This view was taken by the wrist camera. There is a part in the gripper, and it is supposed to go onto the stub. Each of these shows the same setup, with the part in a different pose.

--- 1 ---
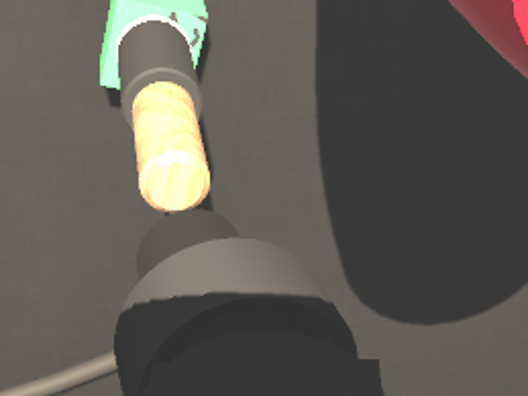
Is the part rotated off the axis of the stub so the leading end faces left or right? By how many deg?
Left, 6.4 degrees
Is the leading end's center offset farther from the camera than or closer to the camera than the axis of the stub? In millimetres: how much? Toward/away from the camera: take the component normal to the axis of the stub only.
Closer, 2 mm
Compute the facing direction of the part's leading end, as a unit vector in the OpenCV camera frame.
[-0.22, -0.51, 0.83]

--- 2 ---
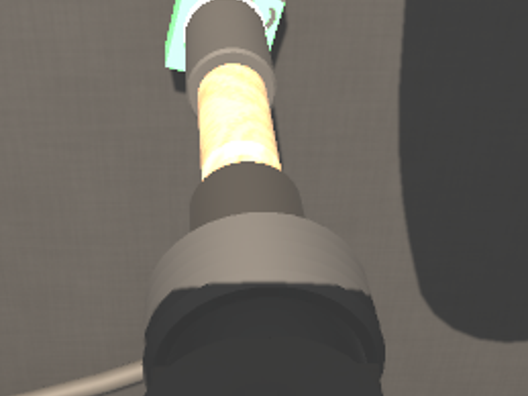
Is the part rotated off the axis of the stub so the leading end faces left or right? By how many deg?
0.0 degrees
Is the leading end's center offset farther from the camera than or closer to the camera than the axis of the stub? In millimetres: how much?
0 mm
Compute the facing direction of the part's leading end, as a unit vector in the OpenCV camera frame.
[-0.05, -0.64, 0.76]

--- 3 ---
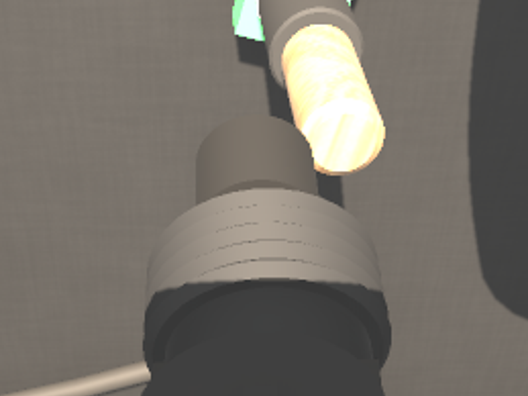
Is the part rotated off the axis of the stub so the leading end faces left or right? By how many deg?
Right, 3.5 degrees
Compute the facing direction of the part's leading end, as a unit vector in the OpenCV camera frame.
[-0.02, -0.75, 0.66]

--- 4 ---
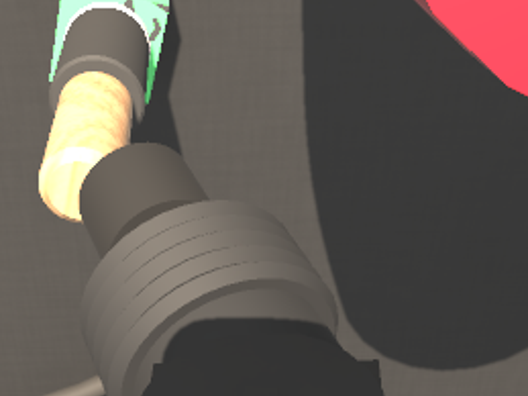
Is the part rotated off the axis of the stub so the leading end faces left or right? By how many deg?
Left, 20.9 degrees
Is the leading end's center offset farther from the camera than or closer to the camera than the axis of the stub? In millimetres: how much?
Closer, 3 mm
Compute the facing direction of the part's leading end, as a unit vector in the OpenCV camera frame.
[-0.37, -0.66, 0.65]

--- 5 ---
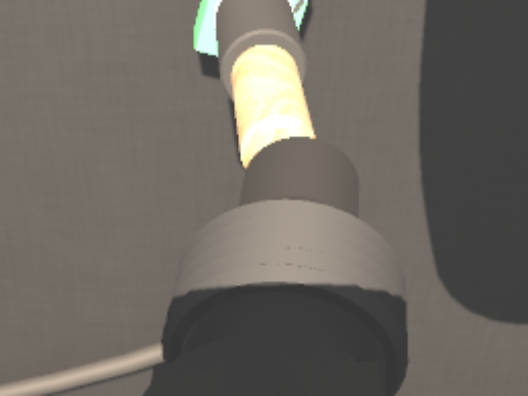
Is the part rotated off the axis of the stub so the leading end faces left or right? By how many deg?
Right, 10.4 degrees
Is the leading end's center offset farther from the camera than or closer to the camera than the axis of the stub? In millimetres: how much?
Closer, 4 mm
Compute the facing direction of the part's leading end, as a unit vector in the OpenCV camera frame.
[0.12, -0.70, 0.70]

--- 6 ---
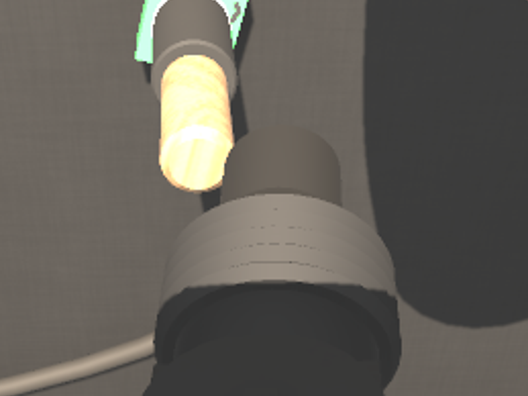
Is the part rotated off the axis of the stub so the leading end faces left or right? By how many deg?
Right, 6.9 degrees
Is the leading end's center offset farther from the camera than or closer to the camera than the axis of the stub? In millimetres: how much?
Closer, 7 mm
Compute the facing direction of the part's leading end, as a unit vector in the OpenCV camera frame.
[0.06, -0.73, 0.68]

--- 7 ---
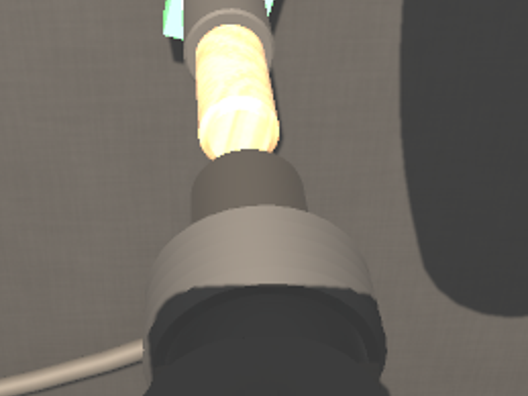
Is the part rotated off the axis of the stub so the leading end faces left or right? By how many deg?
Right, 0.6 degrees
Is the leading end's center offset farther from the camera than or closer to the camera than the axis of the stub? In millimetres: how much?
Farther, 4 mm
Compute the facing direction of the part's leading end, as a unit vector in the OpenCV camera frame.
[-0.04, -0.67, 0.74]

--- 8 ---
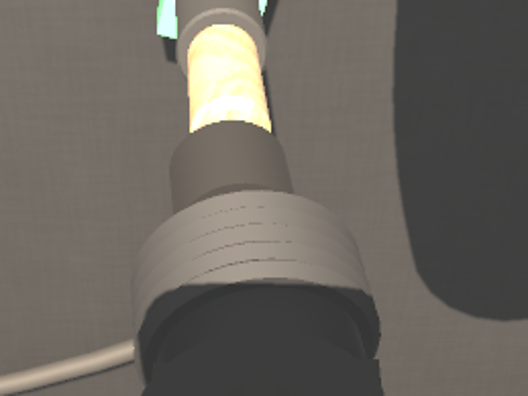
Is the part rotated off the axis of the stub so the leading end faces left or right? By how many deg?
Left, 2.4 degrees
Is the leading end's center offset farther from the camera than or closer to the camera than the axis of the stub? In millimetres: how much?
Closer, 1 mm
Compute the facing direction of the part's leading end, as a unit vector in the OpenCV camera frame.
[-0.10, -0.74, 0.67]
